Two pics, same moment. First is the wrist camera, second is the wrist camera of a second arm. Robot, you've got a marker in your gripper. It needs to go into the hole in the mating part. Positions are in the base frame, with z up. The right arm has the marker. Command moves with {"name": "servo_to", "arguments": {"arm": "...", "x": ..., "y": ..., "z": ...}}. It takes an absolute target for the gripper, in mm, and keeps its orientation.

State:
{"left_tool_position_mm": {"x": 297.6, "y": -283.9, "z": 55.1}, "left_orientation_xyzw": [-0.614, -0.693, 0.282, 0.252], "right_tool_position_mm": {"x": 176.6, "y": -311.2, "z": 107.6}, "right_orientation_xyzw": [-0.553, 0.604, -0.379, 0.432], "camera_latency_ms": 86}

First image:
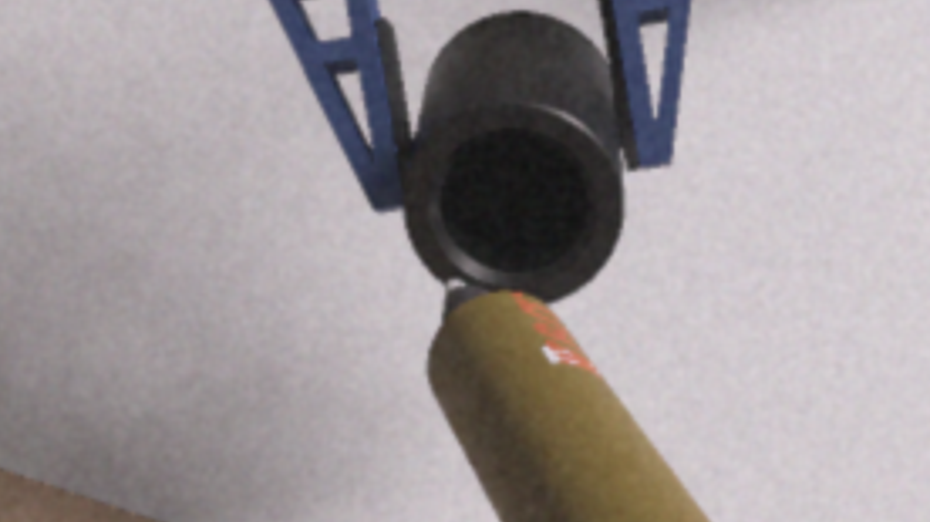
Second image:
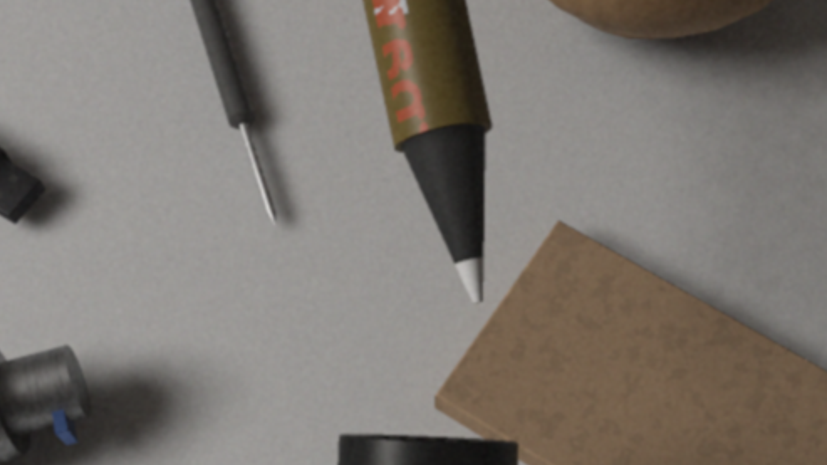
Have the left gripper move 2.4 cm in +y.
{"name": "servo_to", "arguments": {"arm": "left", "x": 297.6, "y": -259.9, "z": 55.1}}
